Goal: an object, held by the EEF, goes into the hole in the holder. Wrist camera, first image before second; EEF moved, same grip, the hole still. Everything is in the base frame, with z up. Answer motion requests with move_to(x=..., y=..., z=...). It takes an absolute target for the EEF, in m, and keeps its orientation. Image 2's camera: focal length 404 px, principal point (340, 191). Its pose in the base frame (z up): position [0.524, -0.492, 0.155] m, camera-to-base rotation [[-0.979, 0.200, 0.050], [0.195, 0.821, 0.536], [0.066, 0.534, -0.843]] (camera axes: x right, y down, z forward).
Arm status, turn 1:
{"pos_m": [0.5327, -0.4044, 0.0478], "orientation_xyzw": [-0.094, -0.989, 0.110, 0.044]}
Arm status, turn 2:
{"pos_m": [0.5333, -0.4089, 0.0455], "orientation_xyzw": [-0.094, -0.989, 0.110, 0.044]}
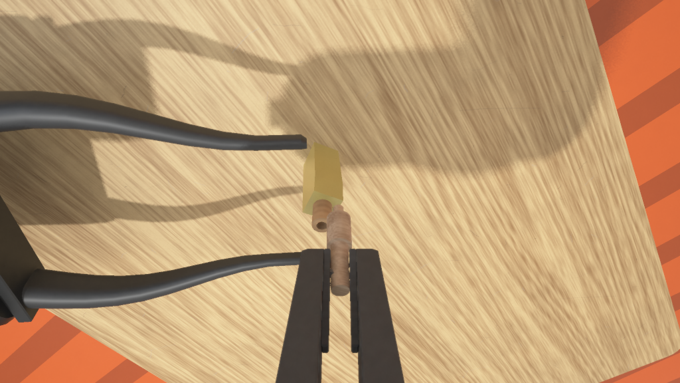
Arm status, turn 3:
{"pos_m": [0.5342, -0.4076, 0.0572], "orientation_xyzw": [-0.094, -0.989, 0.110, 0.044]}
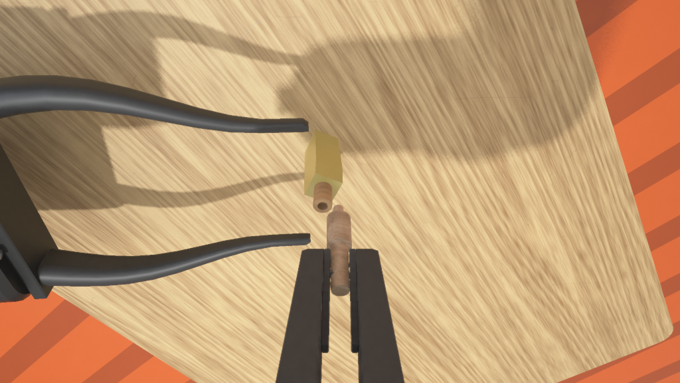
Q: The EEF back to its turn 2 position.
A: move_to(x=0.5333, y=-0.4089, z=0.0455)

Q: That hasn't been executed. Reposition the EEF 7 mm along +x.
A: move_to(x=0.5412, y=-0.4076, z=0.0572)
